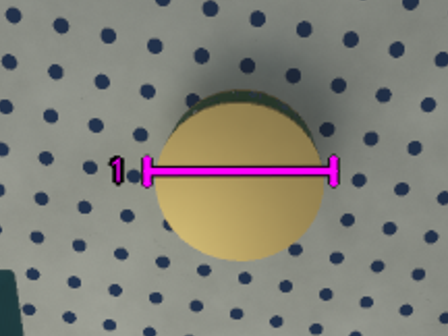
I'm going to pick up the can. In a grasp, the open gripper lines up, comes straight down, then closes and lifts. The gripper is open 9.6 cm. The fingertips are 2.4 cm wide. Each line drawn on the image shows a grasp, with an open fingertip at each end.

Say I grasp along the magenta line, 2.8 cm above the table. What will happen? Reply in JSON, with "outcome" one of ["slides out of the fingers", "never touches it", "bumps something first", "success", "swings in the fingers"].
{"outcome": "success"}
